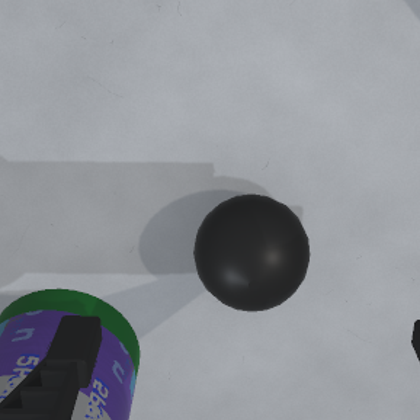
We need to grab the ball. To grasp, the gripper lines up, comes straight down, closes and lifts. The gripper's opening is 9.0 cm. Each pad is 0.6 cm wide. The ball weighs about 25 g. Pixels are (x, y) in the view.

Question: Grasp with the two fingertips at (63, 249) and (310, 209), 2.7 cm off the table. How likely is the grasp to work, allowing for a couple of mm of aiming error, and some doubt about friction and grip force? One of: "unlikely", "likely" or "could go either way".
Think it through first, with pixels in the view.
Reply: Way in: clear.
The fingers overlap it by 1.1 cm from their tips.
They only catch its edge, so the first finger pushes it aside.
Answer: unlikely
